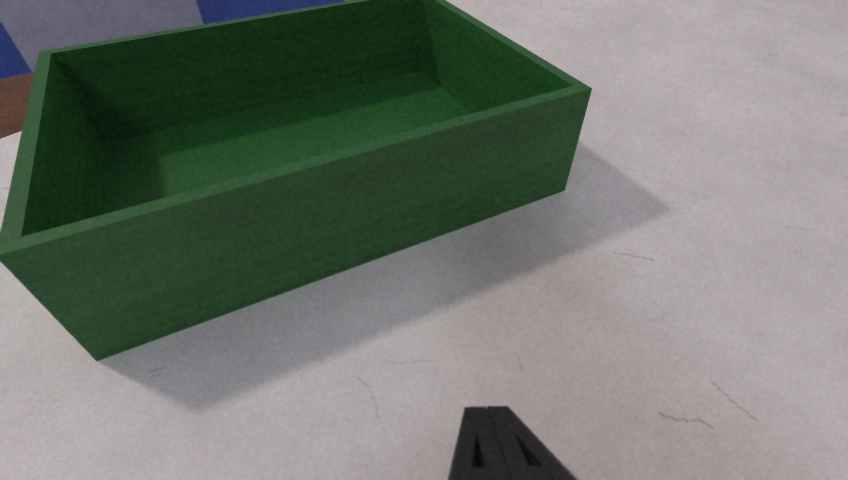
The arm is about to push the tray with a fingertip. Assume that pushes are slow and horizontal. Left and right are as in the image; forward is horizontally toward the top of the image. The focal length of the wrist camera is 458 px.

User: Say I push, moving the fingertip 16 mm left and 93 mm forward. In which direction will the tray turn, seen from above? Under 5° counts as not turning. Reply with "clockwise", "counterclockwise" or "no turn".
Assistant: counterclockwise
